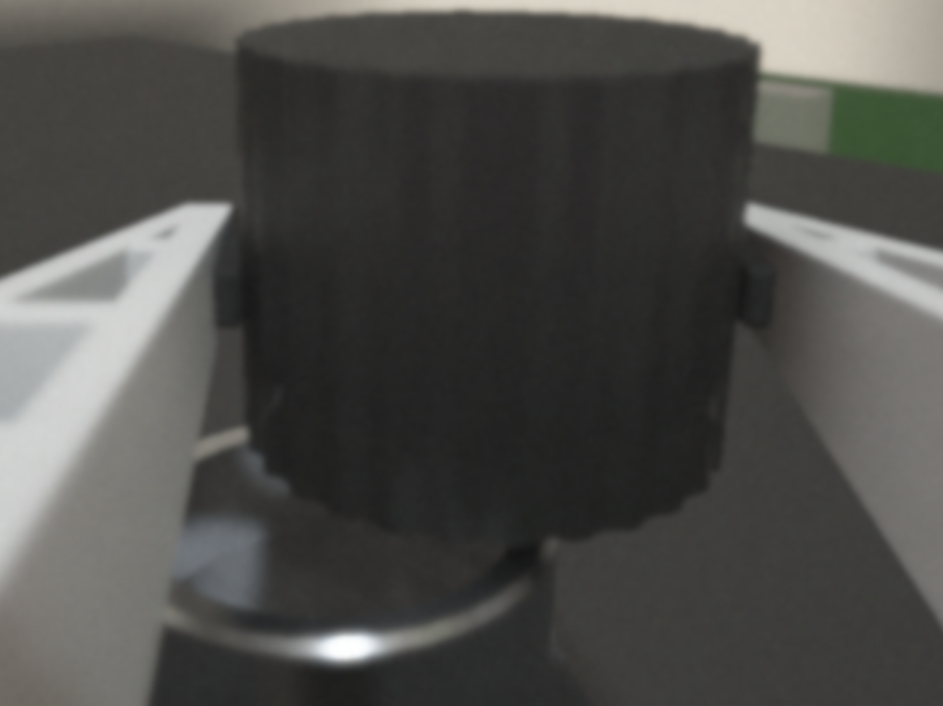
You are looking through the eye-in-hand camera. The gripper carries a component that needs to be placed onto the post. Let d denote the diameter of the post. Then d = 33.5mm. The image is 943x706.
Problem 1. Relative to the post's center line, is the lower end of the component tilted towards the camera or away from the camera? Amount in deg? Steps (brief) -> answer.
If it were straight, the component would be seen about 65° from end-on
It's seen about 65° from end-on
Its tail end leans 65 - 65 = 0°
Answer: 0°

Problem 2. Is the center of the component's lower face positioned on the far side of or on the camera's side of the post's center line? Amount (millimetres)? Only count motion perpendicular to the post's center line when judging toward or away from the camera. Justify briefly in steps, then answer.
Lower end at (479, 421), post at (330, 509)
Gap along the axis ≈ 2.2 mm
Pushed straight on, it lands at (478, 445)
Its miss has a component of 64.8 px away from the camera
Scale that way ≈ 6.09 px/mm
Offset = 64.8 / 6.09 = 10.6 mm
Answer: 10.6 mm to the far side

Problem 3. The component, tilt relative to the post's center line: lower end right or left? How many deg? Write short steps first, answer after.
Lower end at (479, 421)
30 mm back along its center line: (492, 56)
If it were straight, that would be at (485, 57)
The difference has a component of 6.4 px right
At about 13.38 px/mm, that's 6.4 / 13.38 = 0.5 mm
Its tail end leans asin(0.5 / 30) = 1° that way, so its lower end points left
Answer: 1° left

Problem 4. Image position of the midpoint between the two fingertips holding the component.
(469, 231)

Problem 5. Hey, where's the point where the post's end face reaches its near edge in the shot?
(314, 639)

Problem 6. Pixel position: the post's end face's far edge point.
(341, 416)

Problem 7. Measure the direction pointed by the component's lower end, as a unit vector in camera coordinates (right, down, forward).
[0.00, 0.96, 0.28]

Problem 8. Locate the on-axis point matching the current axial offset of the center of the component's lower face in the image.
(329, 483)
